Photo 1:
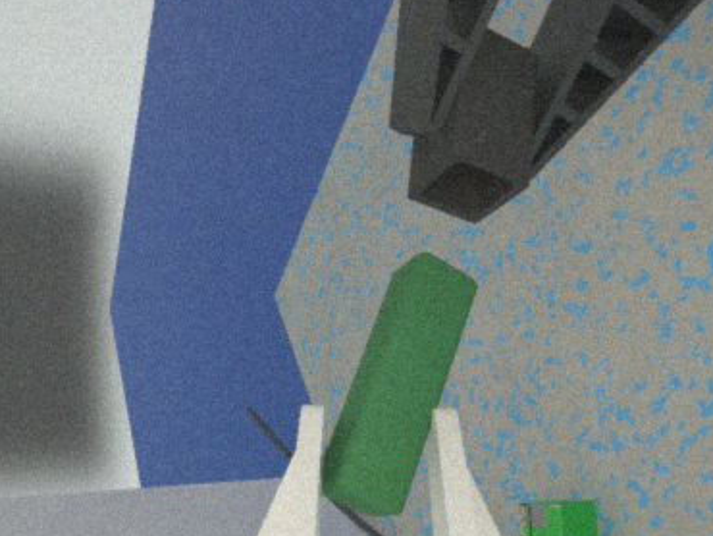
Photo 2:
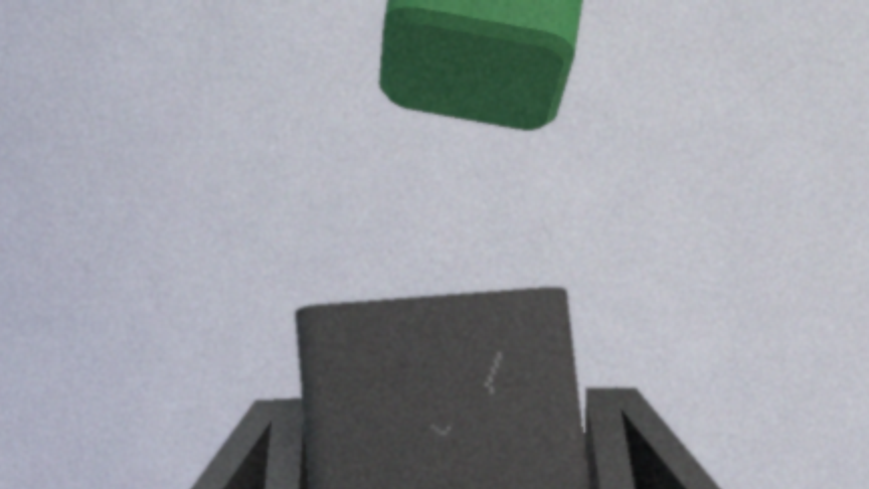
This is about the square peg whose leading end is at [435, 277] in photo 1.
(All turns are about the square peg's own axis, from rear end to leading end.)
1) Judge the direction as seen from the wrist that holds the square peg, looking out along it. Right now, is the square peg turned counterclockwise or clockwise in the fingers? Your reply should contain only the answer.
clockwise
